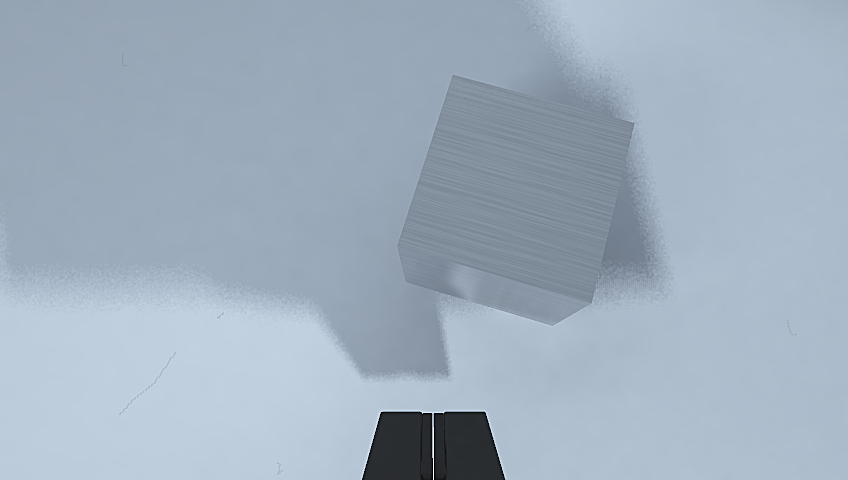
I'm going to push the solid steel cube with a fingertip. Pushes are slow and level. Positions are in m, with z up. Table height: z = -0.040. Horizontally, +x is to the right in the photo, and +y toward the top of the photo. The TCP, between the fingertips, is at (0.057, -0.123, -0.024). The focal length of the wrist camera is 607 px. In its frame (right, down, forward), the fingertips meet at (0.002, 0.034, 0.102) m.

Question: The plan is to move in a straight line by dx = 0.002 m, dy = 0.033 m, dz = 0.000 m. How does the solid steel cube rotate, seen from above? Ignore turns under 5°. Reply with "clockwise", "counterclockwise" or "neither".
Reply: clockwise

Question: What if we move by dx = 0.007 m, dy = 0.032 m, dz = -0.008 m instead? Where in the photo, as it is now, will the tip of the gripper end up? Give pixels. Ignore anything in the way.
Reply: (469, 269)
